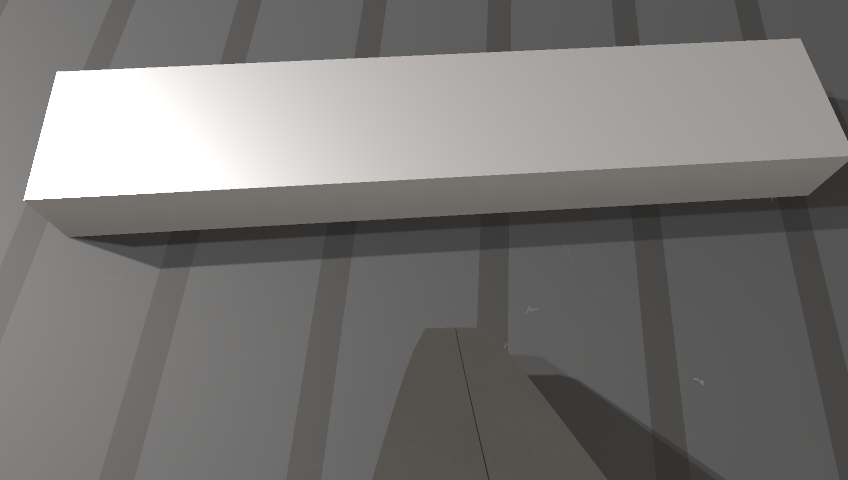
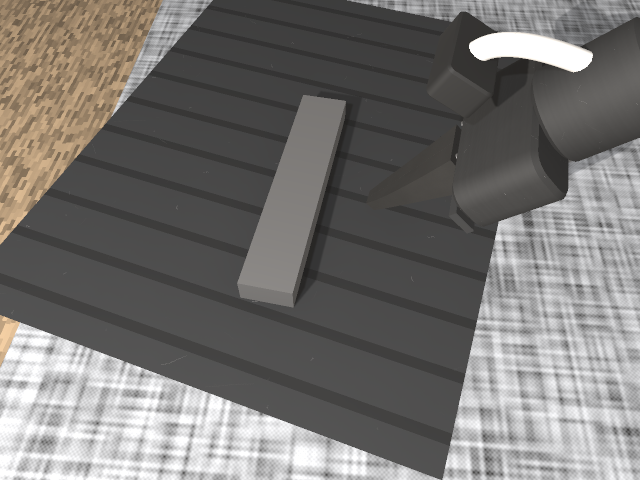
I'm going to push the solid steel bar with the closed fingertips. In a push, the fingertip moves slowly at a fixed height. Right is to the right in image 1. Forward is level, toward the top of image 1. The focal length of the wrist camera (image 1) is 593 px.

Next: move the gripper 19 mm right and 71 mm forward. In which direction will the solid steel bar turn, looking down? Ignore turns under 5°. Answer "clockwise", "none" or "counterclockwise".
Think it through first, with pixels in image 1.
The push goes from [454, 343] to [513, 110].
In image 1, it goes mostly up.
The center of mass is at [442, 135].
The push's line passes right of the center of mass.
Pushing up, right of the center of mass, turns it counterclockwise.
Answer: counterclockwise
